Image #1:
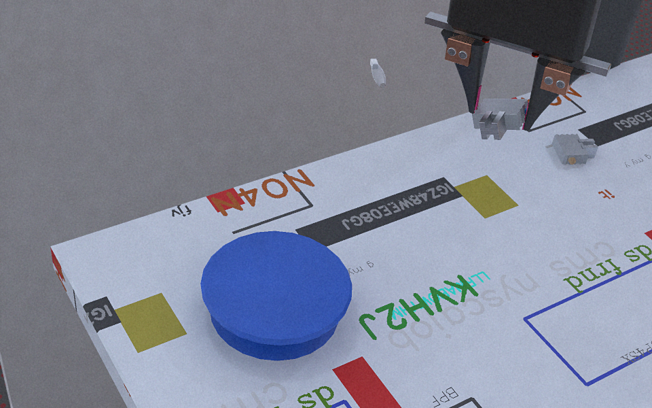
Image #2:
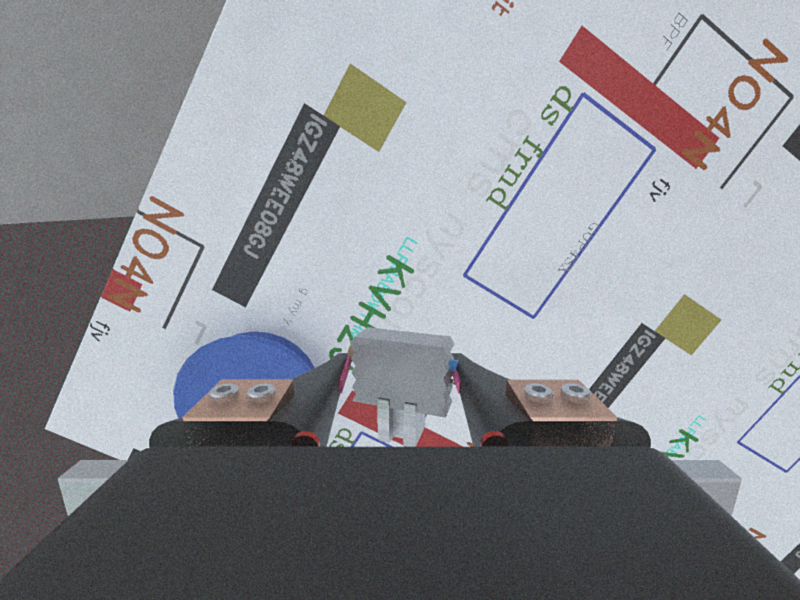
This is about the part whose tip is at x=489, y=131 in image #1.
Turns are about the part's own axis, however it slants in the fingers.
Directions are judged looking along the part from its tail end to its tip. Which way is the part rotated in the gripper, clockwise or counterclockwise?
clockwise

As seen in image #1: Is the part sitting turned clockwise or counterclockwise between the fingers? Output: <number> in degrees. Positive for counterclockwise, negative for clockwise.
19

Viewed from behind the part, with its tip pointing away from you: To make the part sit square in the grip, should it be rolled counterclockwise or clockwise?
counterclockwise

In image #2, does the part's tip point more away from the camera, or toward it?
away
